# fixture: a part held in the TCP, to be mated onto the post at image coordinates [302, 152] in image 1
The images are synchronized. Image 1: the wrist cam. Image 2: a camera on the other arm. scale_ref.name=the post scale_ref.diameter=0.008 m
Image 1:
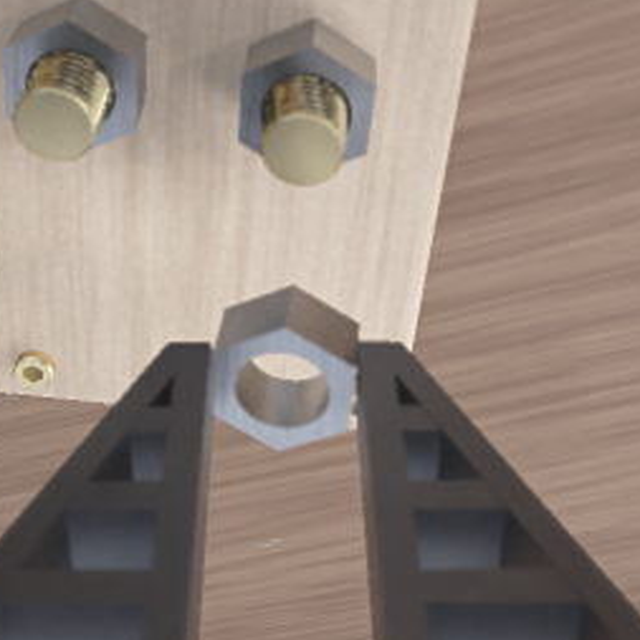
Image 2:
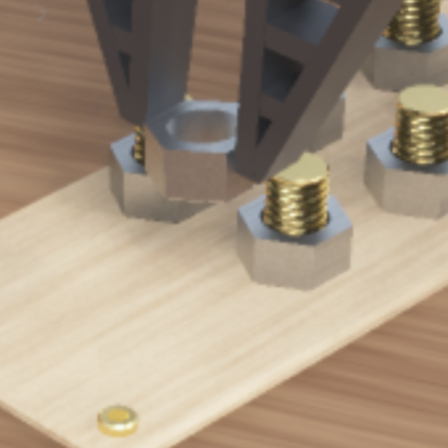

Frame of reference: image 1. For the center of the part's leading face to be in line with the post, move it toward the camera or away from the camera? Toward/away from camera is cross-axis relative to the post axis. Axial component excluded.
Toward
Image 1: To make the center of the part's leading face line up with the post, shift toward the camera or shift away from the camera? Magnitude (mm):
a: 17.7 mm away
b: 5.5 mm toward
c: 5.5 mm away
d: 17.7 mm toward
d
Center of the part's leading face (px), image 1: [290, 344]
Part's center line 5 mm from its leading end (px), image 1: [284, 378]
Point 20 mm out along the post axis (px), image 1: [291, 280]
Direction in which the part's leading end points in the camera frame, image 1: [0.13, -0.55, 0.83]
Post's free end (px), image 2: [298, 166]
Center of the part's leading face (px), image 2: [206, 177]
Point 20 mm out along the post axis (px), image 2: [306, 21]
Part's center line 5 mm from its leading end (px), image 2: [205, 139]
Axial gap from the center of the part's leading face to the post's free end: 5.9 mm
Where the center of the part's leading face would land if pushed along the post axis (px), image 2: [204, 219]
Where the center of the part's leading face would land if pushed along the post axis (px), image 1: [293, 306]
